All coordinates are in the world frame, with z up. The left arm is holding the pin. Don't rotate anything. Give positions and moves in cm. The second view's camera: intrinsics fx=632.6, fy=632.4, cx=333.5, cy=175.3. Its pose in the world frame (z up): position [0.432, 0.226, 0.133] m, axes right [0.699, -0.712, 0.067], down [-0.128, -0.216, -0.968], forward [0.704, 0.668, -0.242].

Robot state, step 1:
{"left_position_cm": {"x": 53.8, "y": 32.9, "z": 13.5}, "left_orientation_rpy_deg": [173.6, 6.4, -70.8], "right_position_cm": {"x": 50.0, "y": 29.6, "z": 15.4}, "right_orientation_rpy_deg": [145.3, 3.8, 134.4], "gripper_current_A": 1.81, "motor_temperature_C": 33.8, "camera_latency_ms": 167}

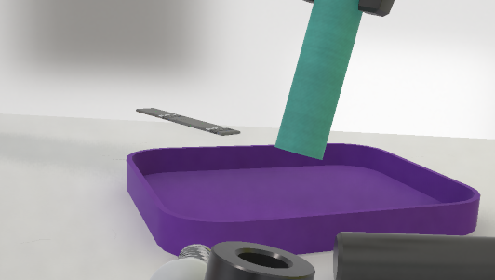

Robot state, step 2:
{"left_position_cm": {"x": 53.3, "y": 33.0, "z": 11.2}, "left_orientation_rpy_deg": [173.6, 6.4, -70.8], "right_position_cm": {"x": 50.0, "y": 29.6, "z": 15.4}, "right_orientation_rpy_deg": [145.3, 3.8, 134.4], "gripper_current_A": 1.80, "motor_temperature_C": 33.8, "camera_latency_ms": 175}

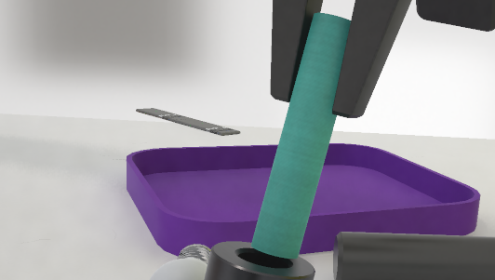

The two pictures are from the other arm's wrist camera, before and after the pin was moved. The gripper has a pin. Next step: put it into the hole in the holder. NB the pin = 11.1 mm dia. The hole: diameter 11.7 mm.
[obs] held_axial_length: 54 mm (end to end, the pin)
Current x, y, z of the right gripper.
{"x": 50.0, "y": 29.6, "z": 15.4}
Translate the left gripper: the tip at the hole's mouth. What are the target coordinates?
{"x": 52.9, "y": 32.8, "z": 11.2}
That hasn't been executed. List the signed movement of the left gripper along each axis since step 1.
{"x": -0.5, "y": 0.1, "z": -2.3}
